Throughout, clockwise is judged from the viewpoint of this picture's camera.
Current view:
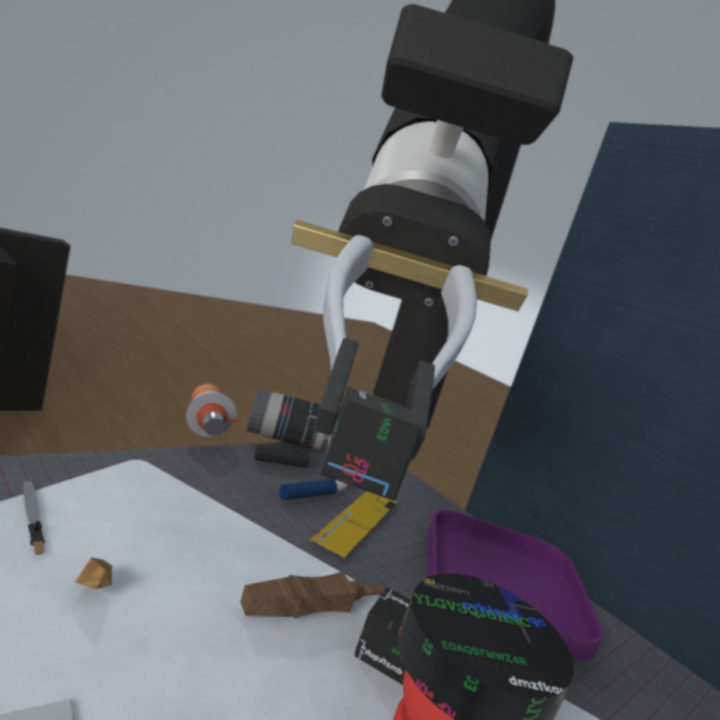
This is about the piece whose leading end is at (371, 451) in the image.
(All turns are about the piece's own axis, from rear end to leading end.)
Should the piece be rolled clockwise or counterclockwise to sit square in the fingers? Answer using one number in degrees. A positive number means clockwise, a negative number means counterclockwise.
-4
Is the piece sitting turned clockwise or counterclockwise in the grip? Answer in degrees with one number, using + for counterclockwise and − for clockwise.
-4
